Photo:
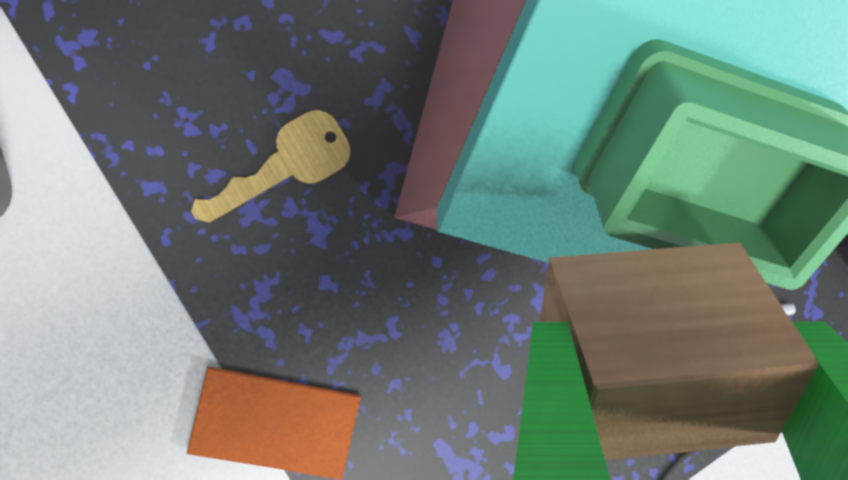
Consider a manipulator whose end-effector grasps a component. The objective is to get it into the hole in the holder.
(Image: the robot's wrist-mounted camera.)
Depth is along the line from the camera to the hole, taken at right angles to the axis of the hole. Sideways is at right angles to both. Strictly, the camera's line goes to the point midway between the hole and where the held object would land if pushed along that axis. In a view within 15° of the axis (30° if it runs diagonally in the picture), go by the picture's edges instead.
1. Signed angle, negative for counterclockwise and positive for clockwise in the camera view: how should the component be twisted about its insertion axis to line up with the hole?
19°
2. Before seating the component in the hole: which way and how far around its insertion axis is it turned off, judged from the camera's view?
counterclockwise 19°
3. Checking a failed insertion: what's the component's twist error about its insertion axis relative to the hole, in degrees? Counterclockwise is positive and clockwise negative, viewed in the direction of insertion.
19°
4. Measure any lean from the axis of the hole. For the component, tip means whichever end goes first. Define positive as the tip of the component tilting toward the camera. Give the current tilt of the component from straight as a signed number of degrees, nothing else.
7
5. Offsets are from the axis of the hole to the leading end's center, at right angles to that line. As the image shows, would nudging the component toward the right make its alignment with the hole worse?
No
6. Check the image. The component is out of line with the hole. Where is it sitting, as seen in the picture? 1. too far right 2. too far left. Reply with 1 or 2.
2
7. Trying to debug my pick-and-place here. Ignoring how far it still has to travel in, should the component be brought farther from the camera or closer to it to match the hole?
Closer
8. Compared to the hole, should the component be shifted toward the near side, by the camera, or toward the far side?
Toward the near side, 4.4 mm.
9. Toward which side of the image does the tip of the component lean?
Left
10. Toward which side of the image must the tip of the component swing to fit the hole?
Right
